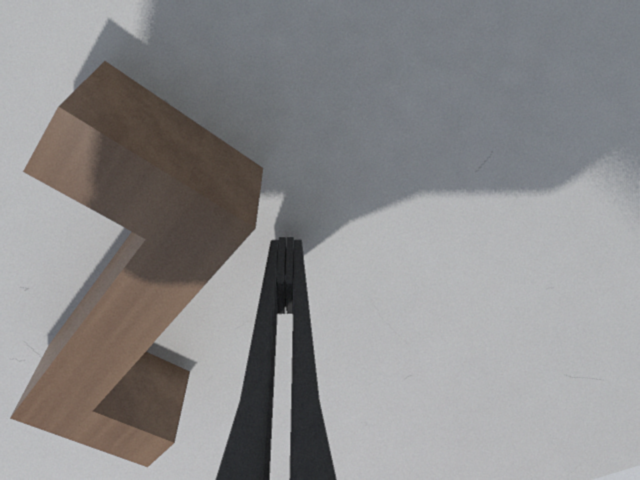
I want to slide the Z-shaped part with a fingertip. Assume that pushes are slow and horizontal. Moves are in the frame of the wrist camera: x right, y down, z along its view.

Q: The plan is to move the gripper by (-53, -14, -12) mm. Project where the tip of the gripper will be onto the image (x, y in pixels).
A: (78, 200)

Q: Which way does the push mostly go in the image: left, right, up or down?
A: left

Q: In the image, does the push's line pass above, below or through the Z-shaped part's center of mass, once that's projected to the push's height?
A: Above it

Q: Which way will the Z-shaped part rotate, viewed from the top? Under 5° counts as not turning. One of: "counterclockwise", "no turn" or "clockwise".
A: counterclockwise
